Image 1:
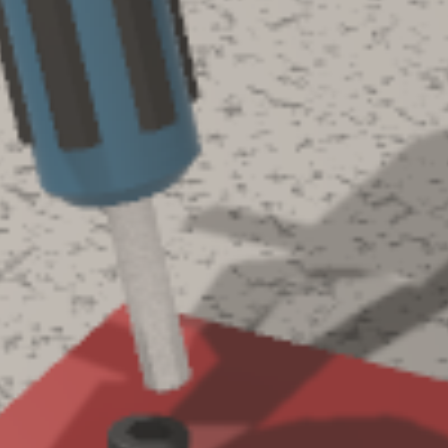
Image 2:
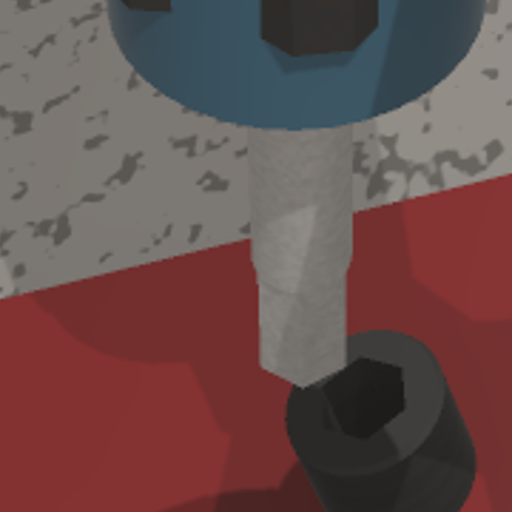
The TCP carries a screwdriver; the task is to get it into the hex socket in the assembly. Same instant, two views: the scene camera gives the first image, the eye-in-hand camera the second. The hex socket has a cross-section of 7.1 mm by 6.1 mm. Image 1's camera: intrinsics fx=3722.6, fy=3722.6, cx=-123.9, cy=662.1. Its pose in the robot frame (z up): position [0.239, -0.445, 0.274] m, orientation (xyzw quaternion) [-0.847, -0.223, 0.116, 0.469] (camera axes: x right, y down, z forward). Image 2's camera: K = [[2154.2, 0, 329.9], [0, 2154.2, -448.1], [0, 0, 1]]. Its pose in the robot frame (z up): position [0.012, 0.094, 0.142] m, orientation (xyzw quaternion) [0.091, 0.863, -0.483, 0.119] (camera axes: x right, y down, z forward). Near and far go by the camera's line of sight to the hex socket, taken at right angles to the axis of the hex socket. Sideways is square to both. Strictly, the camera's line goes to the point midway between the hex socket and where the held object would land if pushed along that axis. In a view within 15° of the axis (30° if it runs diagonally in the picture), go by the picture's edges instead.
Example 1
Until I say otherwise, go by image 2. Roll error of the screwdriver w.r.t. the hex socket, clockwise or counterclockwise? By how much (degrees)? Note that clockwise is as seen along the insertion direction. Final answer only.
Clockwise, 2 degrees
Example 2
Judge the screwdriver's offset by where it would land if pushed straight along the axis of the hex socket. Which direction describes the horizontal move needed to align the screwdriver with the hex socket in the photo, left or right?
Right
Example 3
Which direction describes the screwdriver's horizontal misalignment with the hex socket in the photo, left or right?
Left
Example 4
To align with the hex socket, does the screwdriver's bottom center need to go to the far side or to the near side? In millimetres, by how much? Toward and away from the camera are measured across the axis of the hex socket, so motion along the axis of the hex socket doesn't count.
Far side, 1 mm
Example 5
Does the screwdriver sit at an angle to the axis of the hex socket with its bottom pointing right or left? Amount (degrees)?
Left, 16 degrees
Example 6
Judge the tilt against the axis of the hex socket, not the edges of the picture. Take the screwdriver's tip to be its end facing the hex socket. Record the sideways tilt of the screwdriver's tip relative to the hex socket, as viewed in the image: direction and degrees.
Left, 16°
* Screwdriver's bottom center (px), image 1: (168, 384)
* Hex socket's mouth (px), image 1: (149, 431)
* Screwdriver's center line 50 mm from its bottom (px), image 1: (95, 55)
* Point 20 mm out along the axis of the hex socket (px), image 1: (156, 308)
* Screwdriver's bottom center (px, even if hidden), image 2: (303, 350)
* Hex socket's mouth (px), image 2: (362, 397)
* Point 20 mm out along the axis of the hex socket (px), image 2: (278, 215)
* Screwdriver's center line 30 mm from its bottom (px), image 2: (297, 33)
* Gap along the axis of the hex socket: 8 mm
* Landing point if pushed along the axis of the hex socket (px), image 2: (336, 418)
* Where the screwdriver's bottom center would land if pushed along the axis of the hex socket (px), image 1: (166, 431)
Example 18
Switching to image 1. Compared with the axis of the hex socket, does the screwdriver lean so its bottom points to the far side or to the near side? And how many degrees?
Near side, 7 degrees
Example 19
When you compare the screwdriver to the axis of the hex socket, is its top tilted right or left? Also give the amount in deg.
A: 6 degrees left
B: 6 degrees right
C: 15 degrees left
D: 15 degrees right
C
